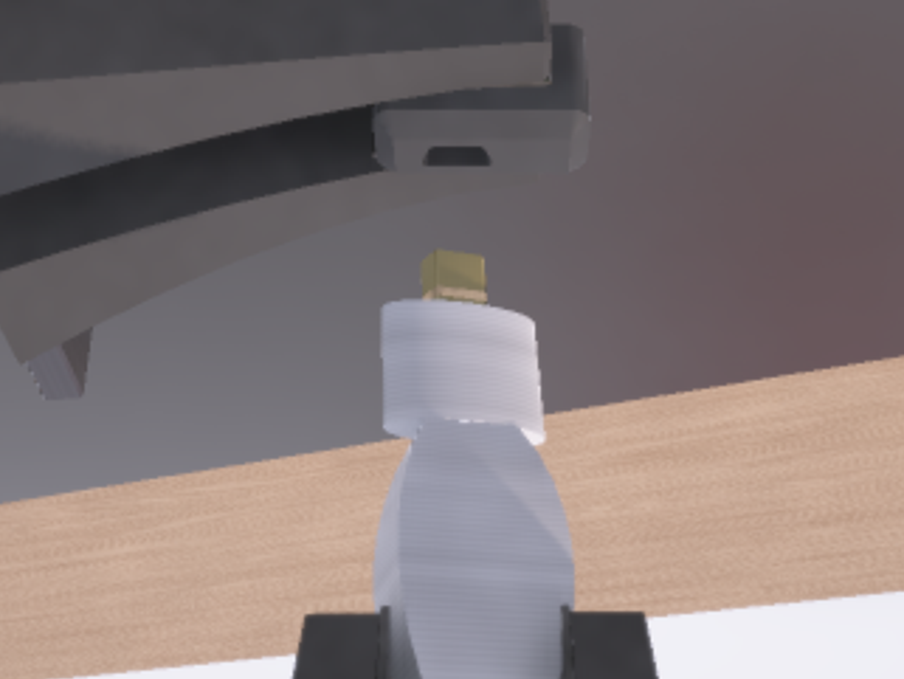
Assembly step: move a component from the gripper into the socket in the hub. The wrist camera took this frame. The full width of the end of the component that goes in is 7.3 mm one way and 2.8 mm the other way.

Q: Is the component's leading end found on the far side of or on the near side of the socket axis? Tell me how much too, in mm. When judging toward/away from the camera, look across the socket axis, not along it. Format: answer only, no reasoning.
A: 0.5 mm to the near side

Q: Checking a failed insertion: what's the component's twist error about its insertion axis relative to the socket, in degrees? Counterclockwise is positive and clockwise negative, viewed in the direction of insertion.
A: -18°

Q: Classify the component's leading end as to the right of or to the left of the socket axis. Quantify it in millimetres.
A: 0.0 mm

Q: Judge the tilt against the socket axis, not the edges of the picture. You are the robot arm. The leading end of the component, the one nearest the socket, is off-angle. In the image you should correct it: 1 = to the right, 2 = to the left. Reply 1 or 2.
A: 1

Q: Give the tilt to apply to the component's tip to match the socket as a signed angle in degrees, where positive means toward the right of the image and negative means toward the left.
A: +3°

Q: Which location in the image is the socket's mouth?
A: [456, 156]

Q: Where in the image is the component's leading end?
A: [455, 258]

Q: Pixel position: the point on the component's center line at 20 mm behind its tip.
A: [464, 423]

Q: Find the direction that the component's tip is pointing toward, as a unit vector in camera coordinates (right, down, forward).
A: [-0.06, -0.78, 0.62]

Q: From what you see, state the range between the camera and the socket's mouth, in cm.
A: 15.8 cm

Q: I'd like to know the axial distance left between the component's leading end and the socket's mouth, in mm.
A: 14.7

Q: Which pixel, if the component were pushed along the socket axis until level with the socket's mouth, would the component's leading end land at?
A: [456, 154]
